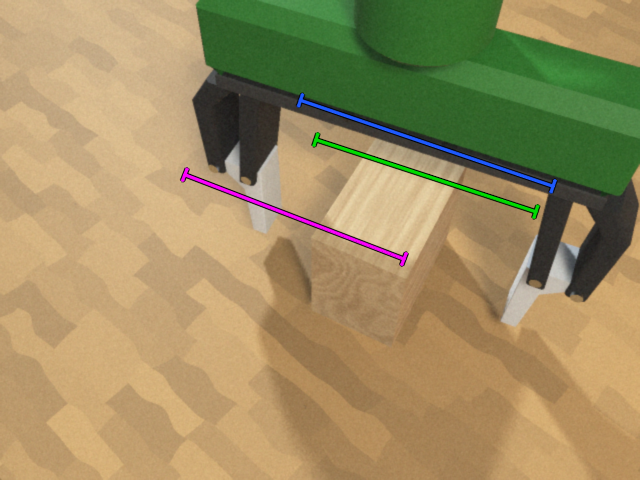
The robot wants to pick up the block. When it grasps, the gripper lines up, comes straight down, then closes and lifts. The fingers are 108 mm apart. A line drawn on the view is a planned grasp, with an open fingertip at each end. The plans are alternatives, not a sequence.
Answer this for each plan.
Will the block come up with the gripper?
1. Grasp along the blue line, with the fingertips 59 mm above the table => No.
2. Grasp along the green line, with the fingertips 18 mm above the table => No.
